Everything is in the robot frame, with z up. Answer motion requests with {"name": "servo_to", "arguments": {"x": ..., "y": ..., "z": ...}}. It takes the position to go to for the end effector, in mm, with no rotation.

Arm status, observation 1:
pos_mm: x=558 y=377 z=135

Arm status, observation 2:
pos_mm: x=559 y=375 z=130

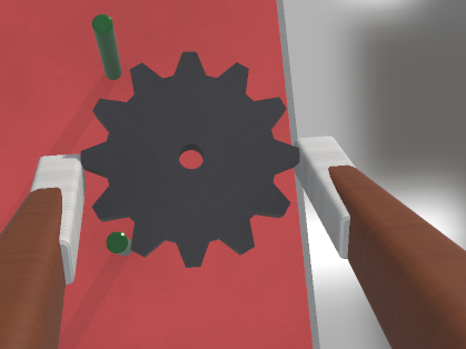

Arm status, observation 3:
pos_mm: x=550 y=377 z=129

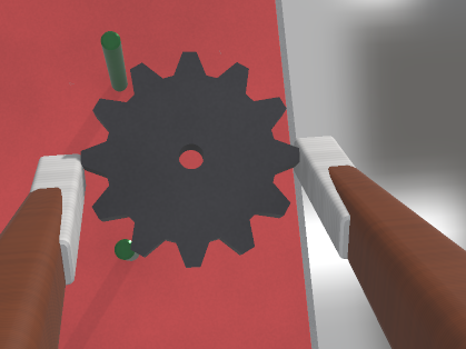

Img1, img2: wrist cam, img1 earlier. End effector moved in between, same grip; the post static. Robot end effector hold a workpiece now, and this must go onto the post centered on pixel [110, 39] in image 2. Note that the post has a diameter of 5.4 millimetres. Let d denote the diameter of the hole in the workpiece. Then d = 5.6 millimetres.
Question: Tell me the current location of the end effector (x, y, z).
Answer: x=550 y=377 z=129

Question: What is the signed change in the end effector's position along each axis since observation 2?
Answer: x=-9 y=2 z=-1
